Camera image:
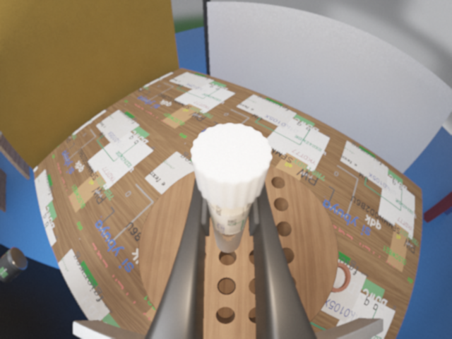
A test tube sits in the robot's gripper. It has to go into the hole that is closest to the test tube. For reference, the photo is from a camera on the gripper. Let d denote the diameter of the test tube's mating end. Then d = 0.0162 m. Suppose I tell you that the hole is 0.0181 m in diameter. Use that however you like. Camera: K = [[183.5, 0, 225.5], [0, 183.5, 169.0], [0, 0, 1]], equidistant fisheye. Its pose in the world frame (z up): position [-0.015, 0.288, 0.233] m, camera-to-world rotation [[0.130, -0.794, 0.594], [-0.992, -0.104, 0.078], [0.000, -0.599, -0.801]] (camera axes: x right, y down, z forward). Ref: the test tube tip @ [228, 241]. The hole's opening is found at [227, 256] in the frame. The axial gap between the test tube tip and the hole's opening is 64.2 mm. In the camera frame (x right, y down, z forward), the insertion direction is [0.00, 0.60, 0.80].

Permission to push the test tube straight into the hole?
Yes. It's lined up and straight, so push it straight in.

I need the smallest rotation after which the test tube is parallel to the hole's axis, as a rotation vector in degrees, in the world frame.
[0, 0, 0]

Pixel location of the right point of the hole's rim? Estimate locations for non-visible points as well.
[236, 256]

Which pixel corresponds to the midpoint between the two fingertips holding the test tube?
[229, 187]

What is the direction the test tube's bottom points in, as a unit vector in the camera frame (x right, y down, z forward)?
[0.00, 0.60, 0.80]

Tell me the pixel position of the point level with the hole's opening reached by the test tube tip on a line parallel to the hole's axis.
[227, 256]

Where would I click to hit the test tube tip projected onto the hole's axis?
[228, 241]

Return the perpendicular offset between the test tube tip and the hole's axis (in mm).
0.2 mm
